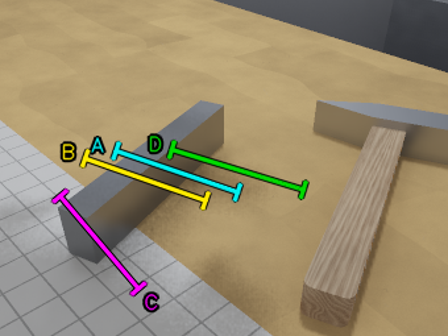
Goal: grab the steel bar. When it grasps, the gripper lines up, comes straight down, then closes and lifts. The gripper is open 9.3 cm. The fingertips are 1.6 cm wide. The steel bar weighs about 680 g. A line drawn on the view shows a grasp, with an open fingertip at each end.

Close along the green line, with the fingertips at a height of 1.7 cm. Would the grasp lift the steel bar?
No.
